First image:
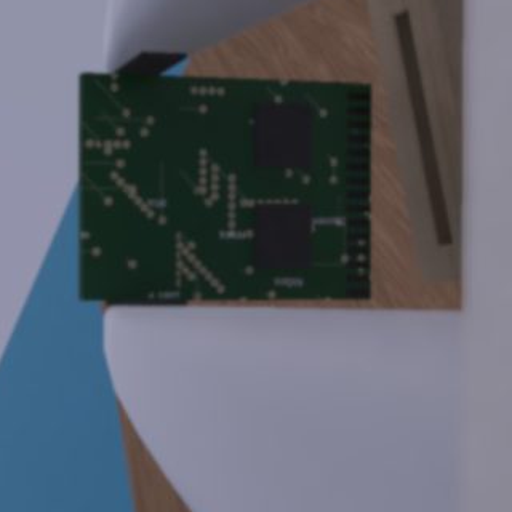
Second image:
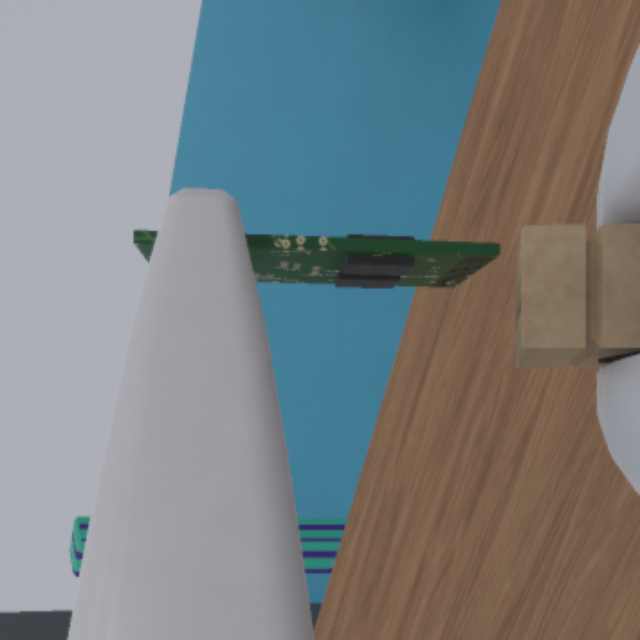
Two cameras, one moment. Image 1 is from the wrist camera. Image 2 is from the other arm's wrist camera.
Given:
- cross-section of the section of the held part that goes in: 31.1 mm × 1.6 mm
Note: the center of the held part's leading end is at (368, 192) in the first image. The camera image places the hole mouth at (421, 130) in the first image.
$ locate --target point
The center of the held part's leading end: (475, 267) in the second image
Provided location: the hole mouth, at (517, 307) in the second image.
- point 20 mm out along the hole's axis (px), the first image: (292, 158)
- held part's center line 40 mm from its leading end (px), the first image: (103, 187)
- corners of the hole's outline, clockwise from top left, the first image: (392, 17), (406, 10), (451, 245), (436, 246)
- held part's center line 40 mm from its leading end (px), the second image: (173, 257)
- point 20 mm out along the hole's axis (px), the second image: (363, 309)
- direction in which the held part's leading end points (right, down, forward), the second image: [0.99, 0.01, 0.14]
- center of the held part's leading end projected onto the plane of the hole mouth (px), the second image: (517, 267)
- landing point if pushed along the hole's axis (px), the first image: (402, 184)
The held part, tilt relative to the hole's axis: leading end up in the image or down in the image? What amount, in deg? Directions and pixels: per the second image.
down, 2°
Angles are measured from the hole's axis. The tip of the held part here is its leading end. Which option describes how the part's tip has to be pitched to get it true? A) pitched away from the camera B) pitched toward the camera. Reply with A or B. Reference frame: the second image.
B
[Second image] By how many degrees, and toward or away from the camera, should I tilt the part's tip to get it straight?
12 degrees, toward the camera.
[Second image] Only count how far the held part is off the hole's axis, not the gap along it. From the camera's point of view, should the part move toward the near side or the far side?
Toward the near side.
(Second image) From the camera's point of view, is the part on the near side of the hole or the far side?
The far side.
